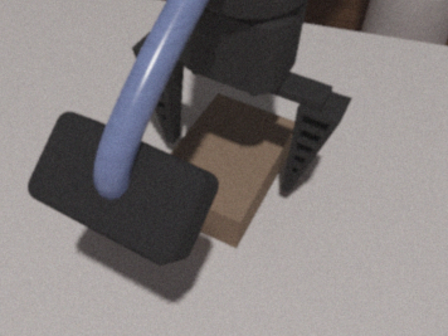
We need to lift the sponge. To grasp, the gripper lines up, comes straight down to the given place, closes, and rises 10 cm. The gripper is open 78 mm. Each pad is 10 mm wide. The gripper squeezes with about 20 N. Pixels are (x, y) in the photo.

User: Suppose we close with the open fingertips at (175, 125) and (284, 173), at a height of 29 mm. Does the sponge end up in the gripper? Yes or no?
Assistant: No
